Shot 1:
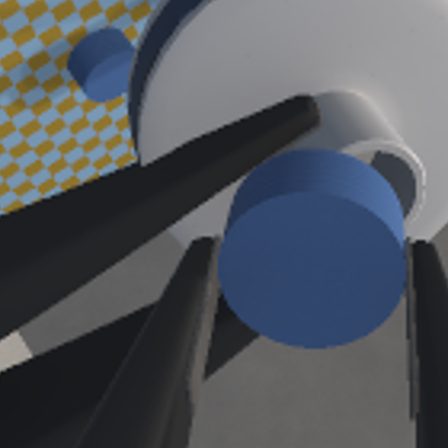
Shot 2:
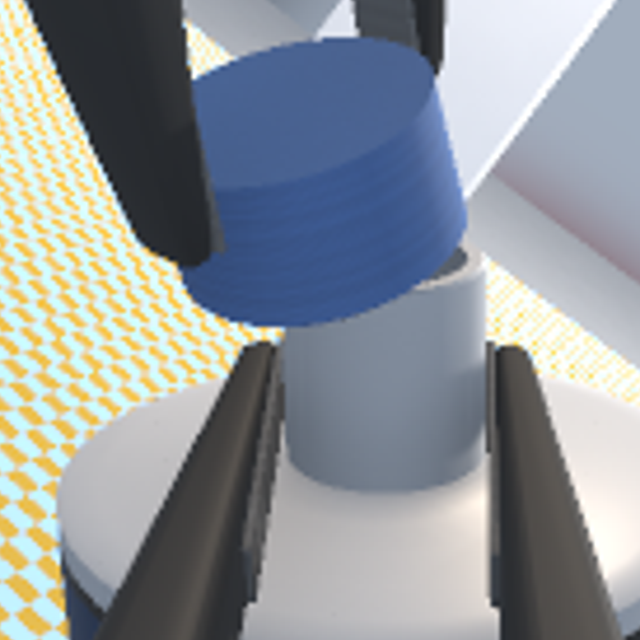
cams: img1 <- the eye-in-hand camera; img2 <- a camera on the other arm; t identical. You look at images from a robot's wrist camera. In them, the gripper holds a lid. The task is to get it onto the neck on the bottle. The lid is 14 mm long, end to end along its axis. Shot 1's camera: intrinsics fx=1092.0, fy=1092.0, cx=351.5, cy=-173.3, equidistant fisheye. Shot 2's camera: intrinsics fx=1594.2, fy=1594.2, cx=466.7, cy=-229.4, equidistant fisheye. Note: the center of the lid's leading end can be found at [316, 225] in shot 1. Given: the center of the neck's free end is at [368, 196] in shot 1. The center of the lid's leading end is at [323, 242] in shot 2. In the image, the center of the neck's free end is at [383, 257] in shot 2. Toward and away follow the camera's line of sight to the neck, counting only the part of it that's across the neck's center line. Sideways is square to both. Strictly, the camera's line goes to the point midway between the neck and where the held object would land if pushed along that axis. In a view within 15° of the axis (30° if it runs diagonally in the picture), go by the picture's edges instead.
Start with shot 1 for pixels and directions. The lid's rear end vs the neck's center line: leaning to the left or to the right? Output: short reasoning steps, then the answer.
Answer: Leading end at [316, 225]
10 mm back along its center line: [312, 260]
If it were straight, that would be at [335, 259]
The difference has a component of 19.8 px to the left
At about 7.26 px/mm, that's 19.8 / 7.26 = 2.7 mm
Its rear end leans asin(2.7 / 10) = 16° that way, so its leading end points to the right
Answer: Left

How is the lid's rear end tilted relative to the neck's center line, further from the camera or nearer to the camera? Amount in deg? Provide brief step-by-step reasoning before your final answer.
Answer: Leading end at [316, 225]
10 mm back along its center line: [312, 260]
If it were straight, that would be at [335, 259]
The difference has a component of 9.1 px nearer to the camera
At about 5.89 px/mm, that's 9.1 / 5.89 = 1.5 mm
Its rear end leans asin(1.5 / 10) = 9° that way, so its leading end points further from the camera
Answer: 9° nearer

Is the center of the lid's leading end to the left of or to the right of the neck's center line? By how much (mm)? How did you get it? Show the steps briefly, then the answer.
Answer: Leading end at [316, 225], neck at [368, 196]
Gap along the axis ≈ 4.0 mm
Pushed straight on, it lands at [308, 212]
Its miss has a component of 58.4 px to the left
Scale that way ≈ 6.69 px/mm
Offset = 58.4 / 6.69 = 8.7 mm
Answer: 8.7 mm left
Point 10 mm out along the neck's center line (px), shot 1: [390, 228]
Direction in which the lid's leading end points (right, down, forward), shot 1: [0.02, -0.15, 0.99]
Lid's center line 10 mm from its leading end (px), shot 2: [295, 144]
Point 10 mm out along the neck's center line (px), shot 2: [382, 153]
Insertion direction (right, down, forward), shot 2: [0.00, 1.00, 0.03]
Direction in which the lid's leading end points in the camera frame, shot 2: [0.20, 0.94, 0.27]
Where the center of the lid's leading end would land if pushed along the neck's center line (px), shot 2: [324, 286]

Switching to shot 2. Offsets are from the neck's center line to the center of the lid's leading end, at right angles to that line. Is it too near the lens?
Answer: Yes

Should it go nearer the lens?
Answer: No
